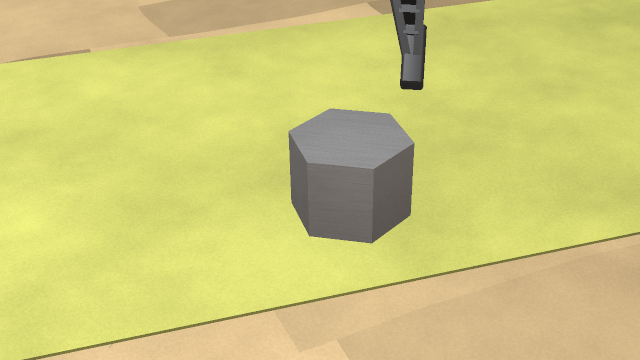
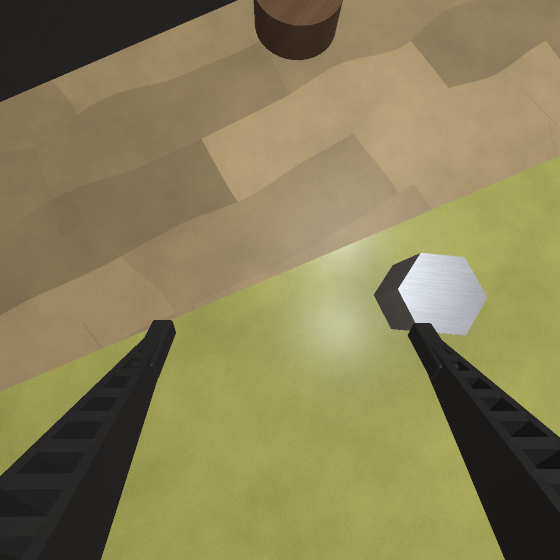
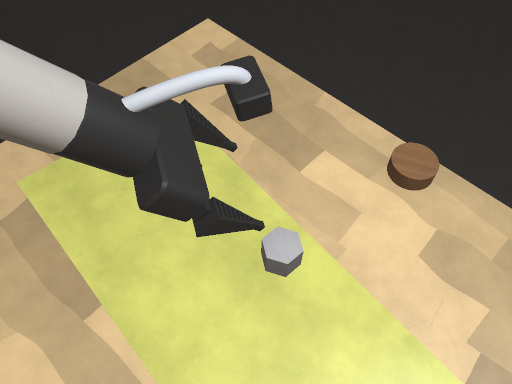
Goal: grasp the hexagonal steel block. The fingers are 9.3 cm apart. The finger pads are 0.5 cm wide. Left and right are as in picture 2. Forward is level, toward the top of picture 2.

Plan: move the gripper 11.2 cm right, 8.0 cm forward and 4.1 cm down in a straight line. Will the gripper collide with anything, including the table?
Yes.
